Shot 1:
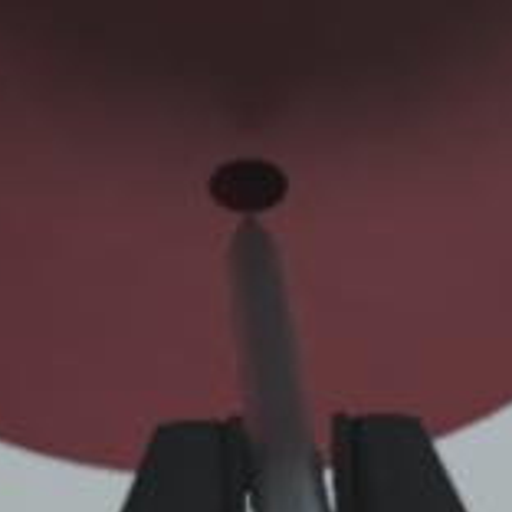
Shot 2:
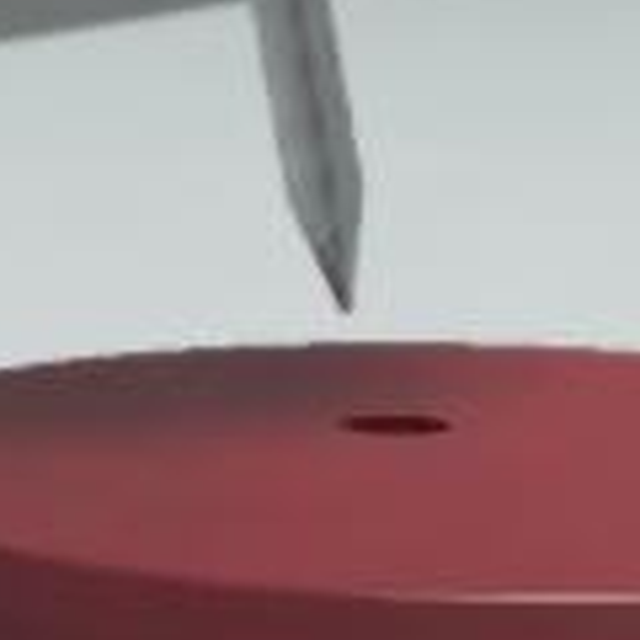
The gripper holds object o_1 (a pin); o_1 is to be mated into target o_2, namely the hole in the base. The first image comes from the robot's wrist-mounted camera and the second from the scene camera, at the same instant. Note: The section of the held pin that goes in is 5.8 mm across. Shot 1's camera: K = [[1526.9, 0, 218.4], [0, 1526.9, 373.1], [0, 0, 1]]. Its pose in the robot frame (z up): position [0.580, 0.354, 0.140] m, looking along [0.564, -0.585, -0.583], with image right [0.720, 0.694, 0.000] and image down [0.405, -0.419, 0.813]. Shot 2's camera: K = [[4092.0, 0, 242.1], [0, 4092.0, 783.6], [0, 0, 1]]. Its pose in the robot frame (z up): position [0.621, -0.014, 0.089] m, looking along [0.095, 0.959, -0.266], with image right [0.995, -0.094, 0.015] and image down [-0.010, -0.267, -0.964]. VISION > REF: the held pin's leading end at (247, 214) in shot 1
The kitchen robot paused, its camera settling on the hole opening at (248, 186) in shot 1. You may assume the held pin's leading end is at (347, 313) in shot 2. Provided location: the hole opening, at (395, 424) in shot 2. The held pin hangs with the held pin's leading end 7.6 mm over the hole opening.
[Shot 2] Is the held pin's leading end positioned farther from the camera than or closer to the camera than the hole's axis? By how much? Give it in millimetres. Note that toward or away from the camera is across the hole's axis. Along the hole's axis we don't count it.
Farther, 3 mm
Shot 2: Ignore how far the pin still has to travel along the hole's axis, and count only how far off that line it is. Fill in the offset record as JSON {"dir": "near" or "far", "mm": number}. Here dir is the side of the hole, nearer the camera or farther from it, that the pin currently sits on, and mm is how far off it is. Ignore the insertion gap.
{"dir": "far", "mm": 3}
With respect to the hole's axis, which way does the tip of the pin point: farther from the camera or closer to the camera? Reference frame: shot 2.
Closer
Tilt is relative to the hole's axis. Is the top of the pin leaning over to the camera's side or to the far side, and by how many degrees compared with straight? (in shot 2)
To the far side, 14 degrees.
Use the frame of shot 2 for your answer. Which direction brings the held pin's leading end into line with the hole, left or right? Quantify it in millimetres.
Right, 4 mm
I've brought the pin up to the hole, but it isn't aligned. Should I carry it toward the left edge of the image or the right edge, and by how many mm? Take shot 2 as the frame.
The right edge, 4 mm
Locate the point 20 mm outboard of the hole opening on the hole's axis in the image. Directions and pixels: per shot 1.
(250, 347)
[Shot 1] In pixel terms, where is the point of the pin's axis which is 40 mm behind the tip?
(287, 490)
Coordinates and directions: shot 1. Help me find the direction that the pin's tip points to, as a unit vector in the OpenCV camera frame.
[-0.06, -0.59, 0.80]
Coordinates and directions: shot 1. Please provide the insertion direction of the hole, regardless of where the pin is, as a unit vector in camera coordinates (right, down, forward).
[0.00, -0.81, 0.58]
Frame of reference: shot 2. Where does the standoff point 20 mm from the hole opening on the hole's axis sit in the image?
(402, 146)
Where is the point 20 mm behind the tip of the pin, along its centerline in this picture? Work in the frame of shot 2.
(297, 40)
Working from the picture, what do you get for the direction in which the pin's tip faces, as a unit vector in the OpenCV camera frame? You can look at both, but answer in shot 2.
[0.18, 0.98, 0.02]
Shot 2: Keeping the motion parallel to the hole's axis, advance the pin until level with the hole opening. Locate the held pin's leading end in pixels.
(345, 417)
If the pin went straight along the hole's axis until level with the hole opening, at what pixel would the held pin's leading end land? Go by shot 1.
(246, 155)
